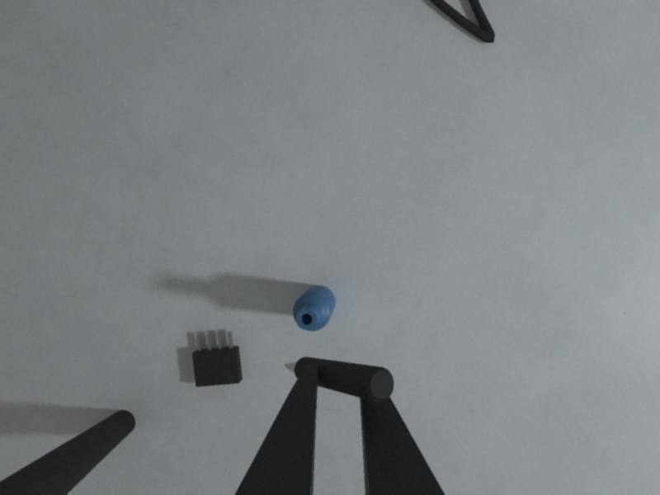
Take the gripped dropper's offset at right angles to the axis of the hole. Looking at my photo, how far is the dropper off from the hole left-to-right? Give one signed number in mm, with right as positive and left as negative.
+3.6 mm

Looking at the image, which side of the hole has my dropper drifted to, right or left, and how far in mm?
Right, 3.6 mm

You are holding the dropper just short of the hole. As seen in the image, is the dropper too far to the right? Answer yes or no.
Yes

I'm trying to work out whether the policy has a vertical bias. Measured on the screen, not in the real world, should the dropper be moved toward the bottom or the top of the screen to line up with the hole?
Top

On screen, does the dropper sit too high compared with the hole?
No

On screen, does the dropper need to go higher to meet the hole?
Yes

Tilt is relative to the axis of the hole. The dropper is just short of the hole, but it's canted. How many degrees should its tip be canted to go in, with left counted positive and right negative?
-30°

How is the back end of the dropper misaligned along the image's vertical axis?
Tilted up

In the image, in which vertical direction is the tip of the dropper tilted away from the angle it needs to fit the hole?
Down
